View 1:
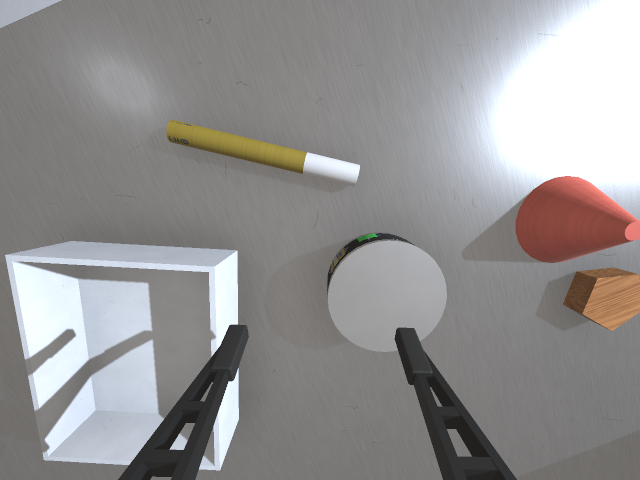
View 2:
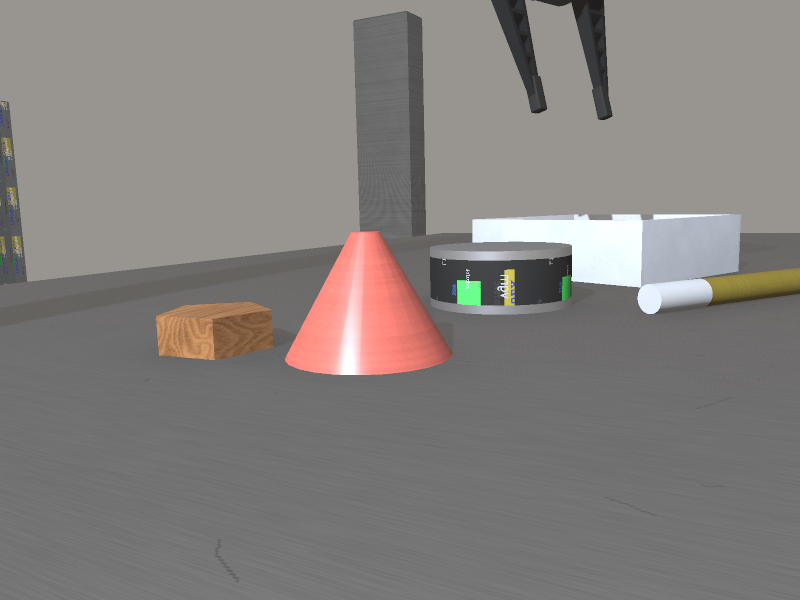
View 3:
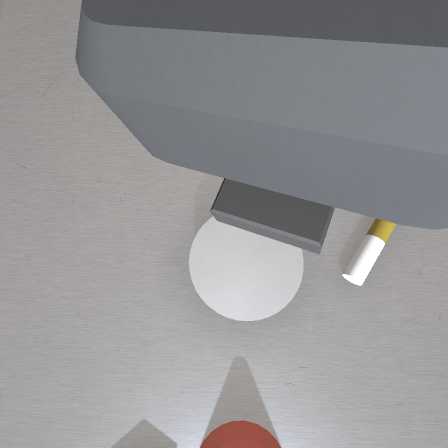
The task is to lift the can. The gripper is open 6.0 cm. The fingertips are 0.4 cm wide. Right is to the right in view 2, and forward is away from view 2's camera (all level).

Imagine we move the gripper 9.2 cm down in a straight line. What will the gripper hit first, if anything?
The can
